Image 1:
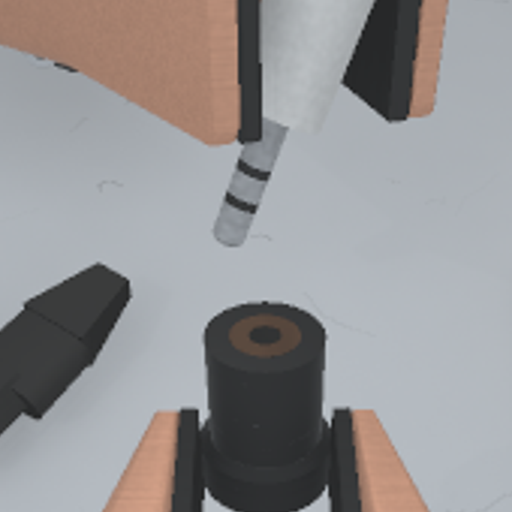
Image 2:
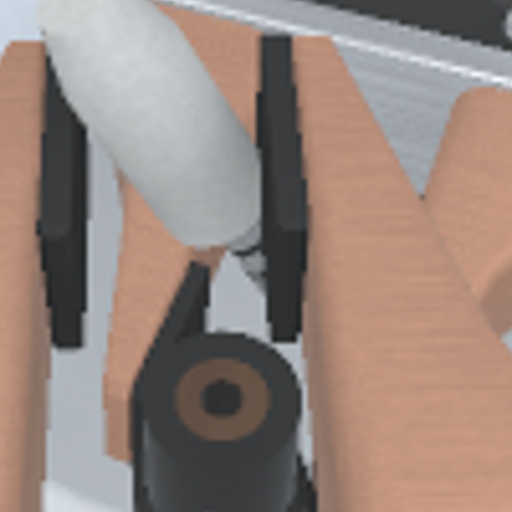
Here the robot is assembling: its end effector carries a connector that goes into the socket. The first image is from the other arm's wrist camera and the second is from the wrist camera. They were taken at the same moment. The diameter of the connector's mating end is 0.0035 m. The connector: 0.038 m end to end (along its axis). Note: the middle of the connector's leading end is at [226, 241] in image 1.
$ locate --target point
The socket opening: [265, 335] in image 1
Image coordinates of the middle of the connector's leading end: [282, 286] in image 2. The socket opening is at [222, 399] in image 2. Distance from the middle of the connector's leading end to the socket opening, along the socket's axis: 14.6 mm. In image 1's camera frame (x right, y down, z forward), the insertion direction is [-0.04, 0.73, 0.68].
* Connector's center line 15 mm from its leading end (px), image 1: [279, 102]
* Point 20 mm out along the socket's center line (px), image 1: [263, 177]
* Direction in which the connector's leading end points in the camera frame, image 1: [-0.40, 0.78, 0.48]
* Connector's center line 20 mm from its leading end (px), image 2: [186, 152]
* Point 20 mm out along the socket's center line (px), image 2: [224, 271]
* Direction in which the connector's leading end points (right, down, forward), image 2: [0.38, 0.60, 0.71]
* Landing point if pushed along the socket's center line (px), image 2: [276, 377]
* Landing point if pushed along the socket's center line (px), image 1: [231, 354]

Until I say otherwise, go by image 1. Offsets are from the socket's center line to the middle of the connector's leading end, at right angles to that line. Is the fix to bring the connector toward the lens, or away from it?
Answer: Away from the lens, 3.7 mm.

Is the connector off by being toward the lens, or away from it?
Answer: Toward the lens, 3.7 mm.

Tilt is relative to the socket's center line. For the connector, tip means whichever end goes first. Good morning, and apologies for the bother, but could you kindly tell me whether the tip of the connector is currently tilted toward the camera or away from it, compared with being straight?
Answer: Toward

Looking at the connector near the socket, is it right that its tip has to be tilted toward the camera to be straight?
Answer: No

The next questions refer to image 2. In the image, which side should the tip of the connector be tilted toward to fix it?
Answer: Left

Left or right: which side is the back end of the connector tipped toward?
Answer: Left
